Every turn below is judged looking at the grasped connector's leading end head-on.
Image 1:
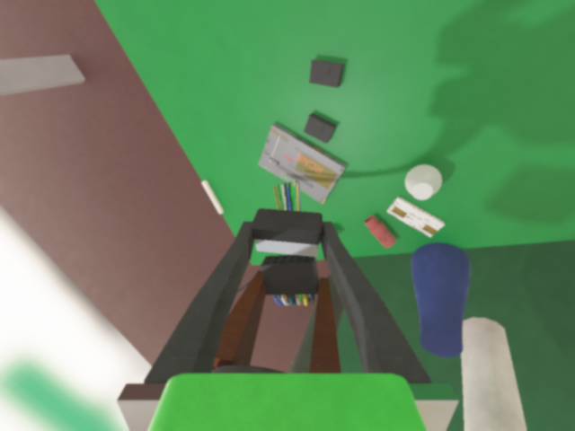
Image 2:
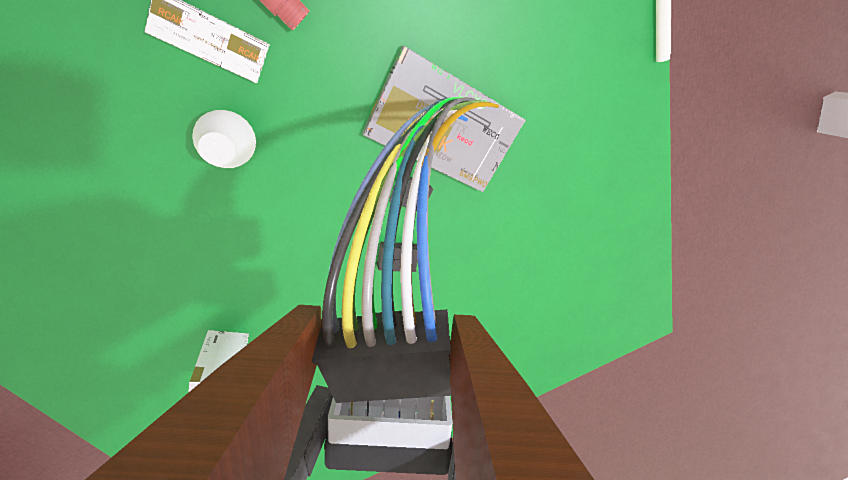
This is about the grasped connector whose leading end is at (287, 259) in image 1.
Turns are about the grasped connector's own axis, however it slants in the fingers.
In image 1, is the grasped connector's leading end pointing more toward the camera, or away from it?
Toward
